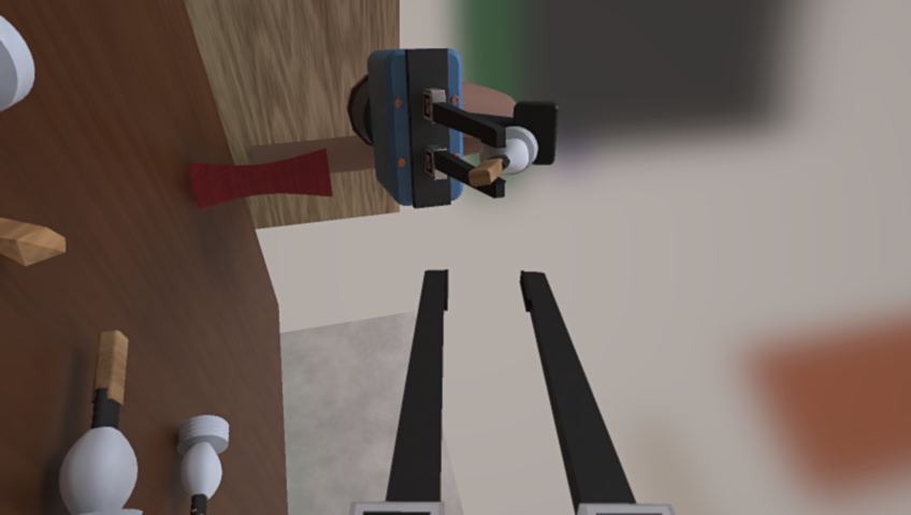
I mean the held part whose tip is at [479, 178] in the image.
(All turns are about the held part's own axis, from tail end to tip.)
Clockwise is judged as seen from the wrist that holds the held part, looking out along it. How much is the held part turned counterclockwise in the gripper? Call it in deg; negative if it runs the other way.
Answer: -10
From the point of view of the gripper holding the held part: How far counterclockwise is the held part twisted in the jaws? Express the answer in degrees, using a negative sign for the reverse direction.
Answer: -10
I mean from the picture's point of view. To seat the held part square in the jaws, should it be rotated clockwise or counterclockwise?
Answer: Clockwise
